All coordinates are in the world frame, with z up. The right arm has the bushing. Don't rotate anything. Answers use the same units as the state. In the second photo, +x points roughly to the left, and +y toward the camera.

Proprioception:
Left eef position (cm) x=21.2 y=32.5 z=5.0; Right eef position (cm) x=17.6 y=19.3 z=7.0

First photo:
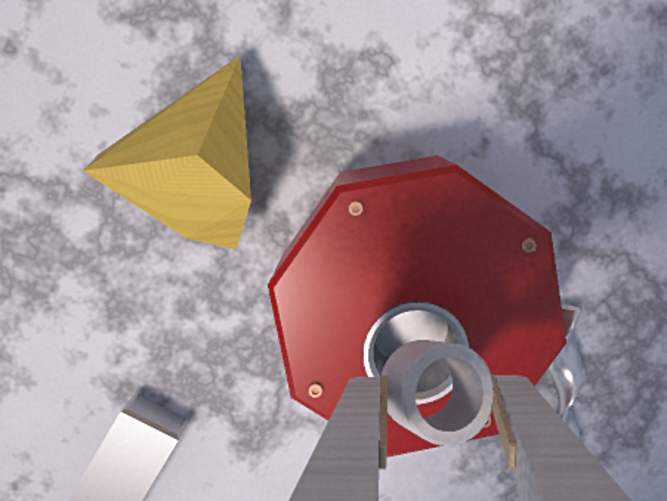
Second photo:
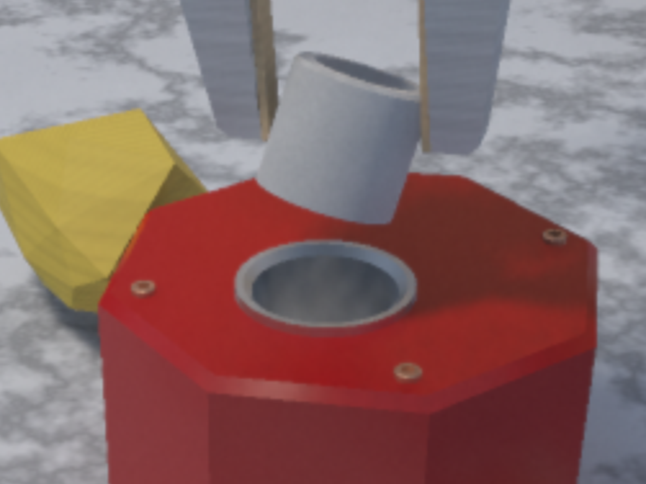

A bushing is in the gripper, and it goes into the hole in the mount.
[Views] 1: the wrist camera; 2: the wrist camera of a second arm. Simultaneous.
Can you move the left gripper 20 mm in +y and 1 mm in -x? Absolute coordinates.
x=21.1 y=34.5 z=5.0
